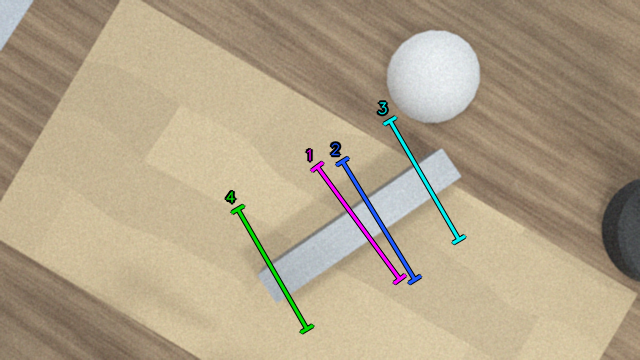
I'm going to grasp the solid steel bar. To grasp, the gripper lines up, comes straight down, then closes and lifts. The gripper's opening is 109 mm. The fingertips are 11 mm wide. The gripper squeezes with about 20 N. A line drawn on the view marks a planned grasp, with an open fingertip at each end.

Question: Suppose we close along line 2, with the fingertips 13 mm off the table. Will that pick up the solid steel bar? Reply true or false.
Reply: true
